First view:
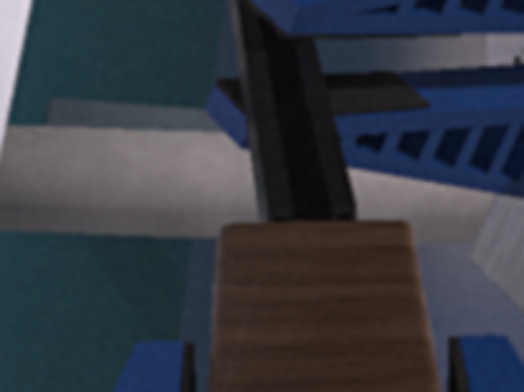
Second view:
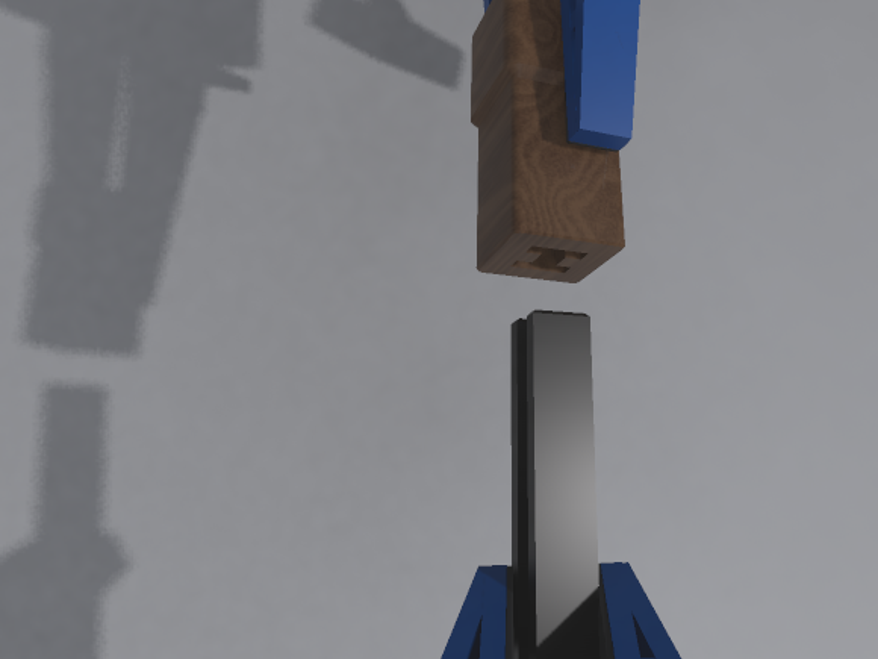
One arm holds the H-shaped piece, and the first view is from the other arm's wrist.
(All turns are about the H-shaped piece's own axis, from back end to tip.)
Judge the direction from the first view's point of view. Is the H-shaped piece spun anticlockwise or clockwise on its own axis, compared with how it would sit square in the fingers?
Anticlockwise

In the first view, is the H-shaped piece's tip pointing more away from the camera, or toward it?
Toward

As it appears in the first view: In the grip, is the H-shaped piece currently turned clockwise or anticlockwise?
Anticlockwise

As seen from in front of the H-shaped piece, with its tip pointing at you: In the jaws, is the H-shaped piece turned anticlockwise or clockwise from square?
Anticlockwise
